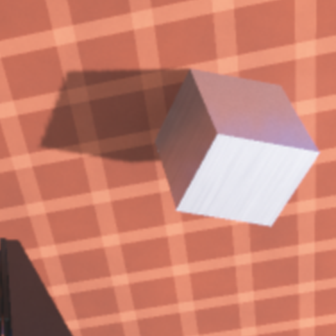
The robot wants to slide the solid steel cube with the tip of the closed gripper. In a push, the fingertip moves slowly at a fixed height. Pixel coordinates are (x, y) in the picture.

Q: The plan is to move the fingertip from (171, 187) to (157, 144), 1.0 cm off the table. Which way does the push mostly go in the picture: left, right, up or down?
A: up

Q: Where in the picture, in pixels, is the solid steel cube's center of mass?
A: (230, 146)

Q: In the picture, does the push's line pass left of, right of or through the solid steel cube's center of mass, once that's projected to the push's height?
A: Left of it

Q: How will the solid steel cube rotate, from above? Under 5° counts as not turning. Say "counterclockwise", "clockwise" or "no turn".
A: clockwise
